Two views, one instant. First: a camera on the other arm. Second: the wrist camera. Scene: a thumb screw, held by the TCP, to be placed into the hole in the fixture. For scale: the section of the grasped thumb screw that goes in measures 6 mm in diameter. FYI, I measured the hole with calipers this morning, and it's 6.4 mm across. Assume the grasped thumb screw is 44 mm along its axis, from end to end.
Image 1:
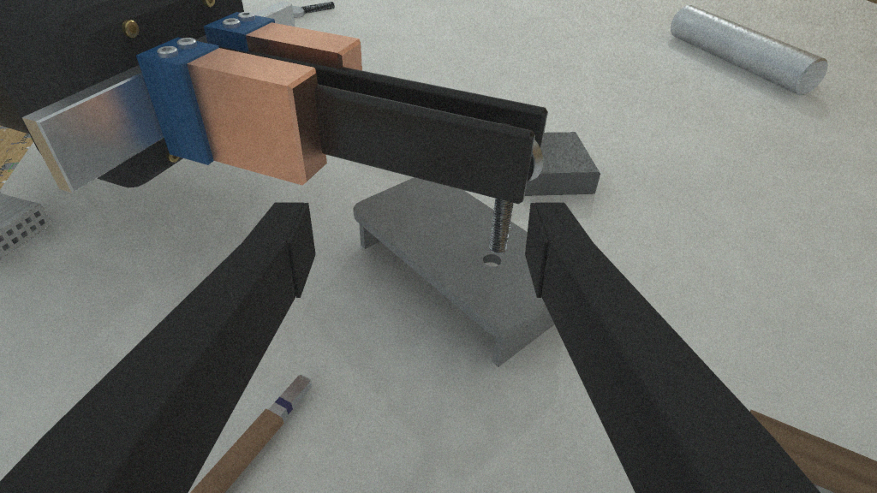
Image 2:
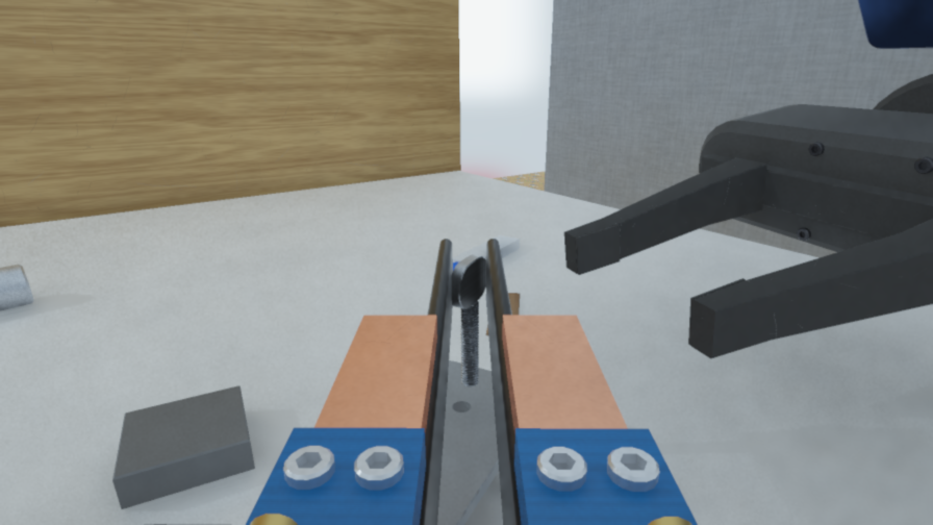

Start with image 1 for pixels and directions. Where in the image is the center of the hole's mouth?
[492, 260]
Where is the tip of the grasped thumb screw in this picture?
[497, 248]
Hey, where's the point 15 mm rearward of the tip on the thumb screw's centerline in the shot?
[502, 213]
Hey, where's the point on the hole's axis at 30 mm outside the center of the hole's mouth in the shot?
[501, 189]
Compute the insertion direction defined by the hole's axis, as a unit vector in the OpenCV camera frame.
[-0.03, 0.76, 0.65]
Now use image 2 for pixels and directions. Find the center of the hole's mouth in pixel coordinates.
[461, 406]
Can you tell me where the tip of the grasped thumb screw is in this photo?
[470, 382]
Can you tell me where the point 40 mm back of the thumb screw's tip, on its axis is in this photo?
[469, 271]
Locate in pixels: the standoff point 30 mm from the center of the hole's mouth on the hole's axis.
[460, 327]
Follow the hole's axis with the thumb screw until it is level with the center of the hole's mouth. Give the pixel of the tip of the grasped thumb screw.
[470, 403]
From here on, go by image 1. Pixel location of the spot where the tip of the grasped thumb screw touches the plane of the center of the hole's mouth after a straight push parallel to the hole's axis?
[494, 267]
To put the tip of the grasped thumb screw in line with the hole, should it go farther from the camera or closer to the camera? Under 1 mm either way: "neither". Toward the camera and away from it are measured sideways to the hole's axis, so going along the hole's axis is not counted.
Farther
